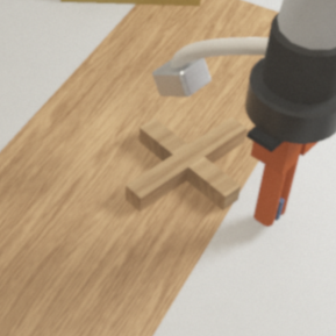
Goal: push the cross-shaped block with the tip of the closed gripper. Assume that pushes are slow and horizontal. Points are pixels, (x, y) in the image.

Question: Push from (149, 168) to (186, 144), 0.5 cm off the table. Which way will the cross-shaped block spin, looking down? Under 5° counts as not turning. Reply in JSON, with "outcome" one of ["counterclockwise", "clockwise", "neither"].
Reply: {"outcome": "clockwise"}

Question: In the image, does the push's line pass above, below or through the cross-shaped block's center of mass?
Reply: Above it

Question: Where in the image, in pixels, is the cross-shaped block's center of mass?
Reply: (187, 162)
